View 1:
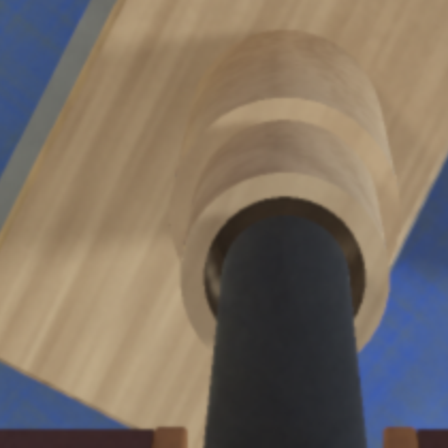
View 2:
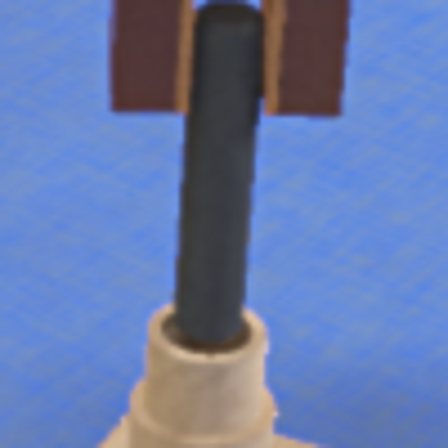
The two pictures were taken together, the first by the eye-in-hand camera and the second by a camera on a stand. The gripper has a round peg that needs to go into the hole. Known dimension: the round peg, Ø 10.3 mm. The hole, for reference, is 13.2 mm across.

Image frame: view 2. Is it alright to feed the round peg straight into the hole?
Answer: Yes. It's lined up and straight, so push it straight in.

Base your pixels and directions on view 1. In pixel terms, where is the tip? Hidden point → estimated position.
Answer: (285, 272)

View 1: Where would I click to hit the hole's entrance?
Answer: (284, 277)

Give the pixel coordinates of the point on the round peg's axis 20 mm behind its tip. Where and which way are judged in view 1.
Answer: (285, 411)

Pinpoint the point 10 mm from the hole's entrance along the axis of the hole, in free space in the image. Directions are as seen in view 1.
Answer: (284, 339)

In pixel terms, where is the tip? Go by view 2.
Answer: (207, 327)

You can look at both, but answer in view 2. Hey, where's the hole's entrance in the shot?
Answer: (207, 330)

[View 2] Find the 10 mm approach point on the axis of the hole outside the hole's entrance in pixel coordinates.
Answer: (211, 270)

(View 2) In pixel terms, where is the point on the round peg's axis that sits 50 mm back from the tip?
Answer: (228, 14)

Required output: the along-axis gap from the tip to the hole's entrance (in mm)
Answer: 0 mm

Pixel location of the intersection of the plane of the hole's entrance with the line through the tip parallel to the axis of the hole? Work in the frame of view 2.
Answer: (207, 328)

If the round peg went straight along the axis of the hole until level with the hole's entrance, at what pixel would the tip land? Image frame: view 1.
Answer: (285, 271)
